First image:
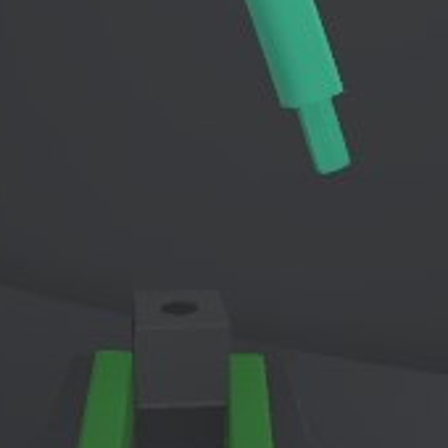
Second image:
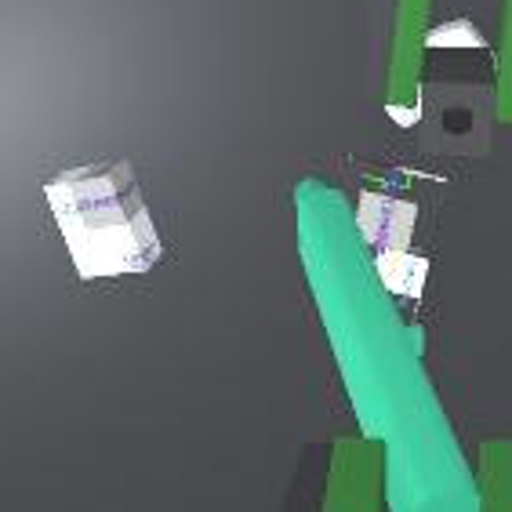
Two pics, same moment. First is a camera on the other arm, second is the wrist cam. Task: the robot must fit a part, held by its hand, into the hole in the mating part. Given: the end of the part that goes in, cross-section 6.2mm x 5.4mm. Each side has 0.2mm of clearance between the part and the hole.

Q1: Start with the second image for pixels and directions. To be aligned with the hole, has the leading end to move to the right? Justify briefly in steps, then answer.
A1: Leading end at [309, 191], hole at [457, 120]
Gap along the axis ≈ 21.0 mm
Pushed straight in, it lands at [322, 145]
Its miss has a component of 130.5 px to the left
Scale that way ≈ 5.07 px/mm
Offset = 130.5 / 5.07 = 25.7 mm
Final answer: Yes

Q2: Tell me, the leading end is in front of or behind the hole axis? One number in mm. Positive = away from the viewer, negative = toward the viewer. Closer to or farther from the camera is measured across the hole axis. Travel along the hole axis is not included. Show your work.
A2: The second image: leading end at [309, 191], hole at [457, 120]
The first image: leading end at [333, 168], hole at [178, 307]
Let g be the gap along the axis, d the offset away from the second image's camera, and s the offset to the right in the second image
s ≈ -25.8 mm
In the second image it looks 12.1 mm out along the axis: 0.37 g + 0.91 d + 0.16 s = 12.1
In the first image it looks 22.7 mm out along the axis: 0.93 g + 0.38 d + 0.01 s = 22.7
Solving: g = 20.9 mm, d = 9.3 mm
Final answer: 9.3

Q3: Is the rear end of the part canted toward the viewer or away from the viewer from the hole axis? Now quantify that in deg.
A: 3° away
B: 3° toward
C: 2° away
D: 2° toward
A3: A

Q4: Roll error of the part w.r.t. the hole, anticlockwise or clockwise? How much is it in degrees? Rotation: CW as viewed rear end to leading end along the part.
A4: Unclear from this view: probably between 16° clockwise and 13° anticlockwise. I'd look again from closer, or from another side.

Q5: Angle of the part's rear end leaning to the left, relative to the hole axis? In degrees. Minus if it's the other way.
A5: -19

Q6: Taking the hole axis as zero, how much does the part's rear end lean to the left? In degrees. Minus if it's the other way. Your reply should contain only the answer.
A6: -19
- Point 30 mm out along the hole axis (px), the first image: [178, 122]
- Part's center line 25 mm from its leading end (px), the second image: [340, 269]
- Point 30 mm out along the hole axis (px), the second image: [458, 186]
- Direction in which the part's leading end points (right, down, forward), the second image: [-0.24, -0.44, 0.87]
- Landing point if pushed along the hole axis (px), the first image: [327, 286]

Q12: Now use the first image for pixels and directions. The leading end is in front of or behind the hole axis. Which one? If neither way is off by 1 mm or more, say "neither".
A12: Behind

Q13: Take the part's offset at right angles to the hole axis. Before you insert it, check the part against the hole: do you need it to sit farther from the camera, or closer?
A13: Closer

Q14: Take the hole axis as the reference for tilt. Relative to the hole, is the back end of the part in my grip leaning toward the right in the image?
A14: No
